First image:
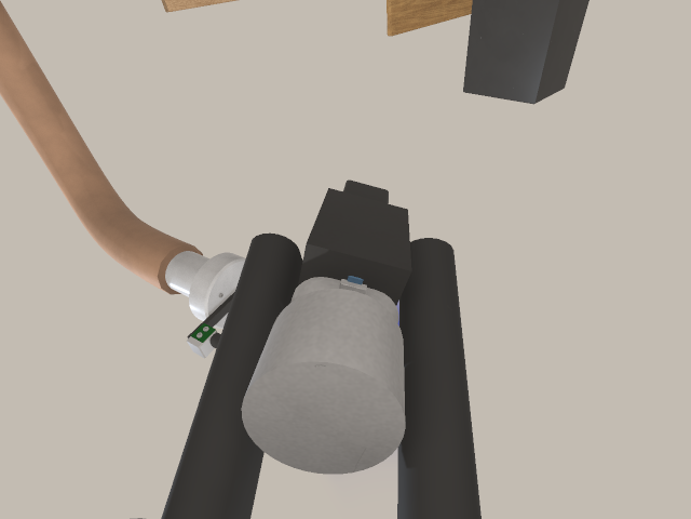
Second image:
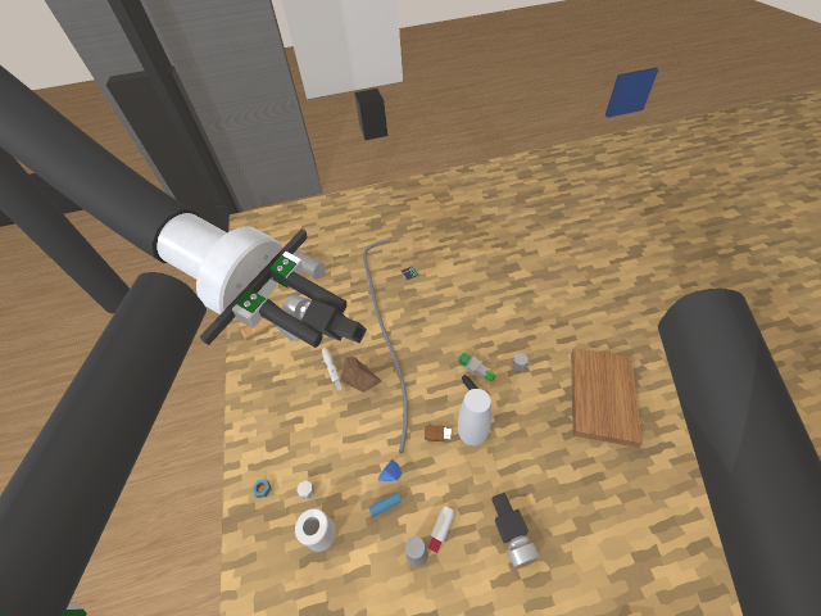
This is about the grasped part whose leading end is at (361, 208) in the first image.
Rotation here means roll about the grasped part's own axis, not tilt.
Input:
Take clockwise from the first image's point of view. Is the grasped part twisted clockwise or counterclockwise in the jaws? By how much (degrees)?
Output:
clockwise, 15 deg
